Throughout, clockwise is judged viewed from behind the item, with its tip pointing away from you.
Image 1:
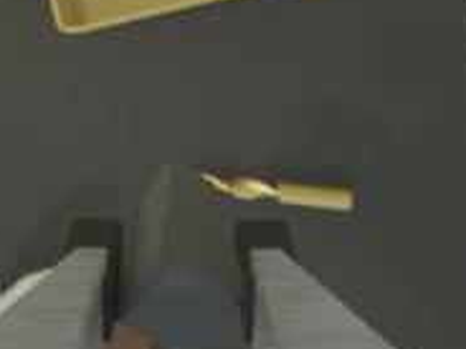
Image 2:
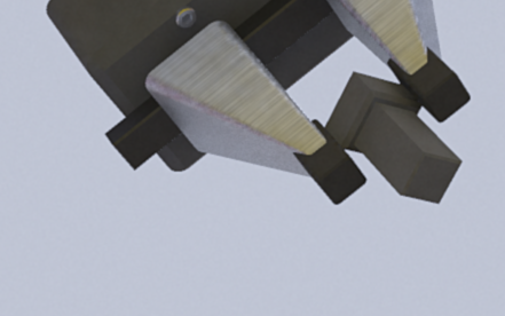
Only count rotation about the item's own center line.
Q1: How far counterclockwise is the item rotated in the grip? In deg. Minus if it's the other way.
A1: -31

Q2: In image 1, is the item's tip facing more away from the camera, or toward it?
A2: away

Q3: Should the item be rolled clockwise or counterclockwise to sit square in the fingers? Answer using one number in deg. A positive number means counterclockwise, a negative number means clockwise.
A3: 31
